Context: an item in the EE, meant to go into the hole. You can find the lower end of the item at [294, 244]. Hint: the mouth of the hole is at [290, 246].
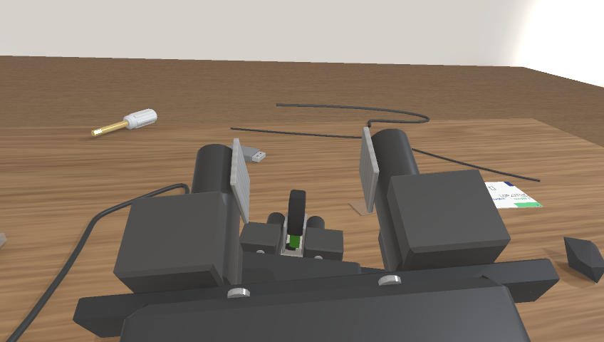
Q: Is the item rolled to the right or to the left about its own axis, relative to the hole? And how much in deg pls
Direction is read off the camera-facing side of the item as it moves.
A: Can't tell exactly from this view: probably between 18.0° left and 17.0° right. A closer look or another angle would help.

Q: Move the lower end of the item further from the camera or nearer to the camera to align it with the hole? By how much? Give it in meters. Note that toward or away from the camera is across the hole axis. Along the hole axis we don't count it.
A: further, 0.0012 m

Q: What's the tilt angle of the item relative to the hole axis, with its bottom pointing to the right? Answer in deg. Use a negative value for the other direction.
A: 0.0

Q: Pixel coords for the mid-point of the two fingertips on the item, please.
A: [296, 225]

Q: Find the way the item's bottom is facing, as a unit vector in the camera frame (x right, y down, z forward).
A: [-0.06, 0.90, 0.43]

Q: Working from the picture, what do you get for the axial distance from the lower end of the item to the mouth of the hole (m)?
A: 0.0029 m

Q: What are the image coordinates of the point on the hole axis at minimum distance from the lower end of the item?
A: [290, 243]

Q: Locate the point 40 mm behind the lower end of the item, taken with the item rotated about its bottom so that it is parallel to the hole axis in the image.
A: [297, 197]

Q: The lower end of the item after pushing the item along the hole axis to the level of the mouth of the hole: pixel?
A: [294, 247]

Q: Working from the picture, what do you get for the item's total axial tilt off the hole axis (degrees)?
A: 0.0°
